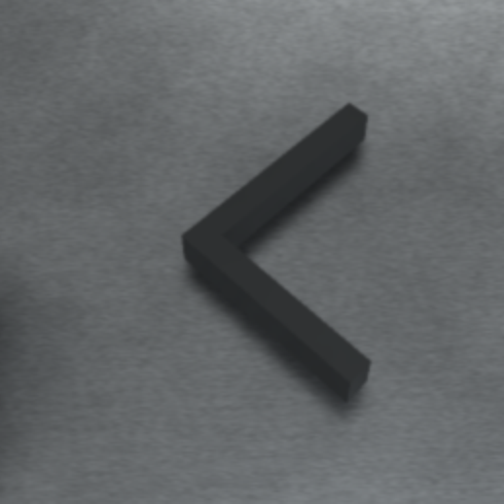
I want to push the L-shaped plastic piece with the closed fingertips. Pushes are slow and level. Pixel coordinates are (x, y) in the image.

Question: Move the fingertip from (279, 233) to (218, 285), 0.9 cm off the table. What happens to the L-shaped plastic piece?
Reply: It slides along with almost no turn.
